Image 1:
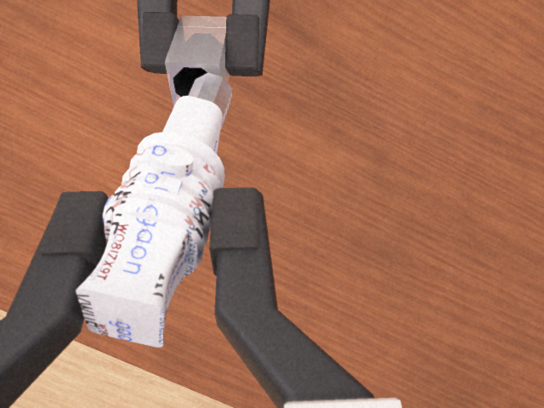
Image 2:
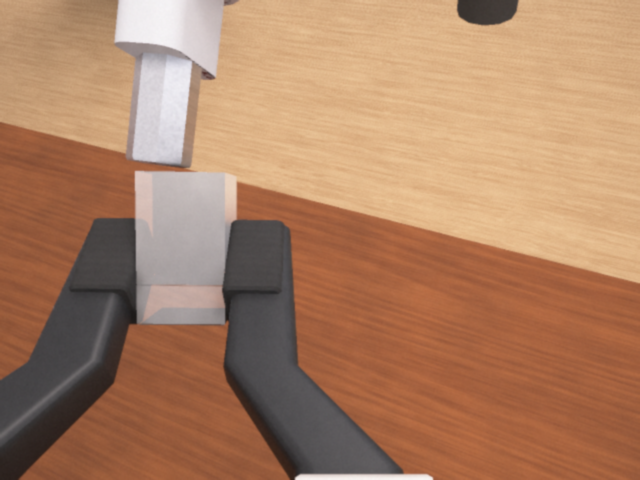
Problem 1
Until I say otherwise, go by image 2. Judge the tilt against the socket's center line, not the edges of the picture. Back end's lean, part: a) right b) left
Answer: a
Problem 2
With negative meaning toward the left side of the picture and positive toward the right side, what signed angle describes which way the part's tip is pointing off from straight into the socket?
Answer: -6°
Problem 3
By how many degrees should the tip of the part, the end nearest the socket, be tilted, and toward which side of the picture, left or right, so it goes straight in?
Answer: 6° to the right
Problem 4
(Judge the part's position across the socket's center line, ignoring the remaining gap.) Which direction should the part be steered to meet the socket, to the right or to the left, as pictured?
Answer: It should be steered to the right.
